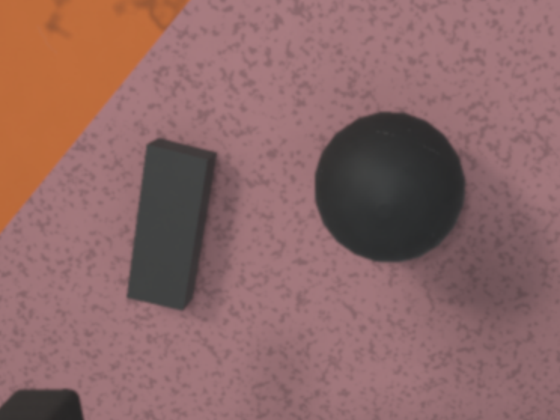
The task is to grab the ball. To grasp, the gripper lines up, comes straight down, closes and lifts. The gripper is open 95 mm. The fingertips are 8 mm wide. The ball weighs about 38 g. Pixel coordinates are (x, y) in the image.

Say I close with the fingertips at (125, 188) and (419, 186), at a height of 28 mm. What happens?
A finger hits the ball on the way in.
